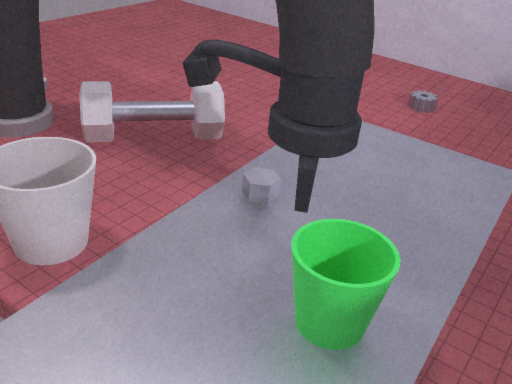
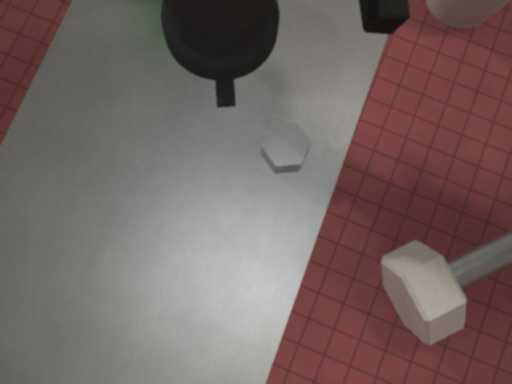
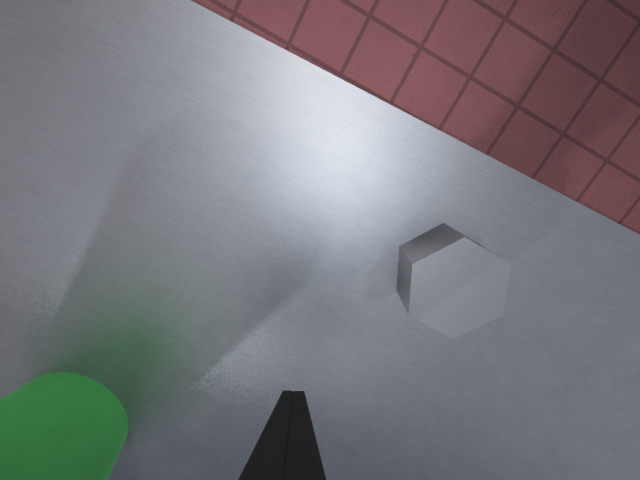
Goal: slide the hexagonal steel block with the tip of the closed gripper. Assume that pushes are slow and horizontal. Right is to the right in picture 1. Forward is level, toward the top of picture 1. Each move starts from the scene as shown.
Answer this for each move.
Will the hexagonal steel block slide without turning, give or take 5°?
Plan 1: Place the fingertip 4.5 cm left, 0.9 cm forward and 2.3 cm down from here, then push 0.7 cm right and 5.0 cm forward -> Yes.
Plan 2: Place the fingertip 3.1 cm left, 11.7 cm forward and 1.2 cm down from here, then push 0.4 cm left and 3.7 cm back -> Yes.
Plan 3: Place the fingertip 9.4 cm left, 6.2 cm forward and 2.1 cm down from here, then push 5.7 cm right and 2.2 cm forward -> No.
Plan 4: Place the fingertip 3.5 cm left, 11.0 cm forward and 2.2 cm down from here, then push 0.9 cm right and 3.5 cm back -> No.
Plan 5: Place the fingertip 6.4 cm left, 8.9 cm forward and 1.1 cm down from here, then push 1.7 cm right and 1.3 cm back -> Yes.
